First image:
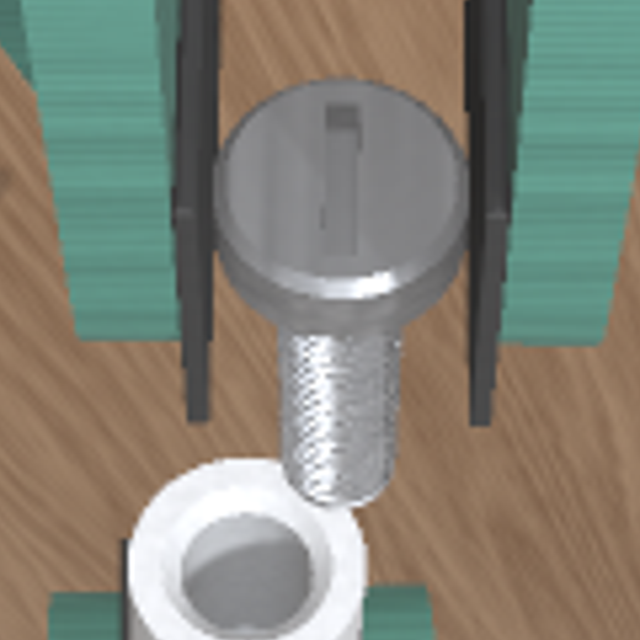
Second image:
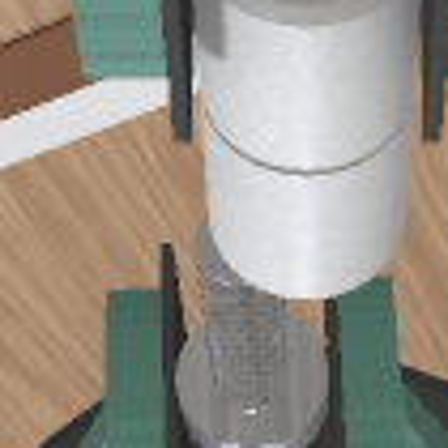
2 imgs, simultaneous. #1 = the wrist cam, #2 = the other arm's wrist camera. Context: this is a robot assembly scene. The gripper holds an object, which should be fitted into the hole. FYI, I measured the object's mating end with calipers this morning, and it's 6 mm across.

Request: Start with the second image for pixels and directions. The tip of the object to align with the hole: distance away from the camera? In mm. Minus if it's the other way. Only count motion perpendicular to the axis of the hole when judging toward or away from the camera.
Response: -2

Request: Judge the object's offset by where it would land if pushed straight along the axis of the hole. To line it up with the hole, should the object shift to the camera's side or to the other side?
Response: the camera's side

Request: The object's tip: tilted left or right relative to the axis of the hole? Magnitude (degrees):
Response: Left, 1°

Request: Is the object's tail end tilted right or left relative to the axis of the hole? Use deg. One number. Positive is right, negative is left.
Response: 1
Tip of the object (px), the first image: [338, 460]
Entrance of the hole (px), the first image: [247, 564]
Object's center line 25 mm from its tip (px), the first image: [341, 208]
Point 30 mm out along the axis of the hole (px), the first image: [251, 285]
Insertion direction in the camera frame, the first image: [-0.02, 0.47, 0.88]
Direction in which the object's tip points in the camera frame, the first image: [0.00, 0.47, 0.88]
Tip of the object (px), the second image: [237, 243]
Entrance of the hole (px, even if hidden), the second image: [307, 208]
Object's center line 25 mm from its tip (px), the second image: [253, 384]
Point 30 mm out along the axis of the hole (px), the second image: [307, 388]
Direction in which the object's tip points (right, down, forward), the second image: [-0.03, -0.47, -0.88]
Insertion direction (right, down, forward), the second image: [0.00, -0.47, -0.88]
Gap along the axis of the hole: 9 mm
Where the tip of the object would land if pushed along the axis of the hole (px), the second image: [234, 185]
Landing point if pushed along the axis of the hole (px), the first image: [333, 534]

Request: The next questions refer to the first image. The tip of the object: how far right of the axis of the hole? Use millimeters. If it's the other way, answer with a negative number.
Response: 5

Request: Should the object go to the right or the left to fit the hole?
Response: It should go to the left.
